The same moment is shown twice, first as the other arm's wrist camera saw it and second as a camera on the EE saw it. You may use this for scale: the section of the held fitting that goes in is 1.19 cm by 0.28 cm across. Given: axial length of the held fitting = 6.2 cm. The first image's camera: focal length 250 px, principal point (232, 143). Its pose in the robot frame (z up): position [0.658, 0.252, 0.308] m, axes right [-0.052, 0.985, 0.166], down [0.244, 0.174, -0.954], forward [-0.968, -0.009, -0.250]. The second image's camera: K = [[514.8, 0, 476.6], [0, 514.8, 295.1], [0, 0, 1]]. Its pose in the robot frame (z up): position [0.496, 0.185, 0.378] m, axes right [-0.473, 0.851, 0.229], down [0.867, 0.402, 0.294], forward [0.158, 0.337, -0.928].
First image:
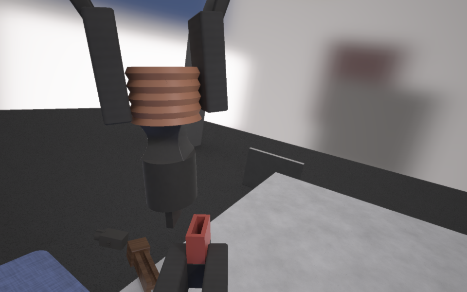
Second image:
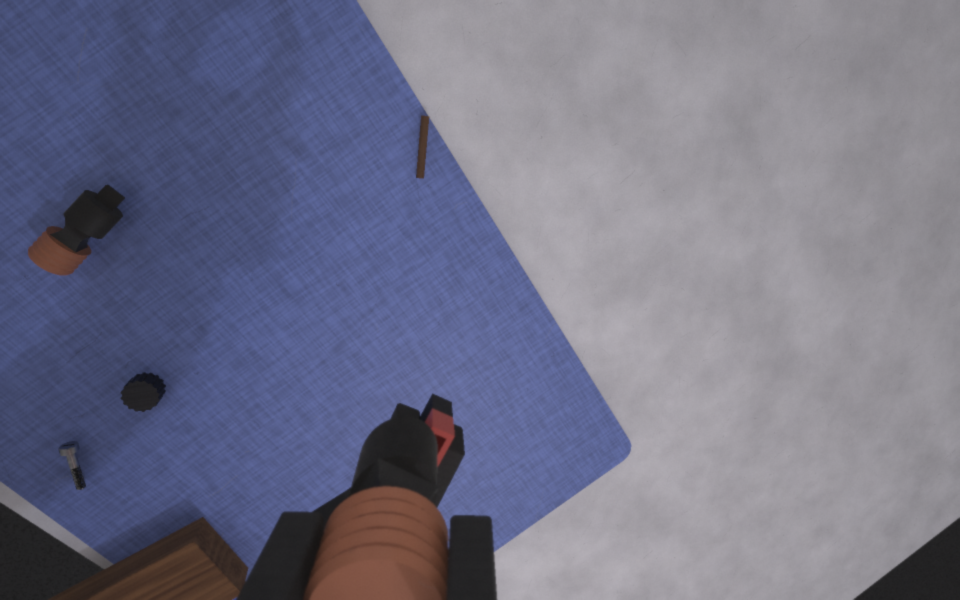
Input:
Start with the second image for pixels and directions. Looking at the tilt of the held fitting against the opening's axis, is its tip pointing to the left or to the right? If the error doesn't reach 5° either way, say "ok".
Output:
ok

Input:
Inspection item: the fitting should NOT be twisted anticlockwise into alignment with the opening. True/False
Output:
False

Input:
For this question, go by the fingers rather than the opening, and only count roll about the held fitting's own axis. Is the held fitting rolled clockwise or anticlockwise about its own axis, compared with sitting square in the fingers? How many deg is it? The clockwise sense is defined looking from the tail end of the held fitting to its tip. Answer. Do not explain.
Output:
clockwise, 28.5°

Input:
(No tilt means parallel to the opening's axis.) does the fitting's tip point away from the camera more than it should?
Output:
no

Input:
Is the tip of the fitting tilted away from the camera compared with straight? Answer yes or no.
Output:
no

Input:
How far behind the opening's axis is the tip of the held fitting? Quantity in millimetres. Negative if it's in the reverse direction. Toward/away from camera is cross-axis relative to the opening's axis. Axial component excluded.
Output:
-6

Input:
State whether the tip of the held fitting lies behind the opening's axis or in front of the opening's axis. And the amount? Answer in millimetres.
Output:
in front, 6 mm

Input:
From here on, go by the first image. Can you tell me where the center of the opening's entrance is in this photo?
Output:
(198, 224)

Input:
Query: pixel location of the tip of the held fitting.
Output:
(174, 220)

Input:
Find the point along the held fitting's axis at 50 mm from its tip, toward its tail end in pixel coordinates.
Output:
(165, 100)

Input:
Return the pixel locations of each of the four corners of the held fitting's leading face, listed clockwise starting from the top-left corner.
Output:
(175, 212), (181, 213), (173, 228), (166, 228)

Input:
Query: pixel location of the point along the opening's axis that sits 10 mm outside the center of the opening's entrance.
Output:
(197, 202)

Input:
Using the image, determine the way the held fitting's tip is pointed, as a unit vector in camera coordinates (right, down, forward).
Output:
[0.00, 0.96, 0.28]

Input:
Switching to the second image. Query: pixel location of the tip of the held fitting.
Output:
(401, 434)

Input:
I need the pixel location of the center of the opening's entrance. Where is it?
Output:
(431, 454)

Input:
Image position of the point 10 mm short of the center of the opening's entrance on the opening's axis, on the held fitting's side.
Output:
(430, 473)

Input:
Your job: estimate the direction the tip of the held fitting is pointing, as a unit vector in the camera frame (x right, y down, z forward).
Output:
[-0.07, -0.25, 0.96]

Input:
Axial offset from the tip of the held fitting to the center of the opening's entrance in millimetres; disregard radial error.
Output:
0 mm

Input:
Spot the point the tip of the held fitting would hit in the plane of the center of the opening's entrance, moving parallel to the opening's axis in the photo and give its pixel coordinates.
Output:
(401, 433)

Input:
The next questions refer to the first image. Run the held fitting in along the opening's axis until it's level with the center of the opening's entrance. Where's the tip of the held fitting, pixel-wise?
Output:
(174, 221)
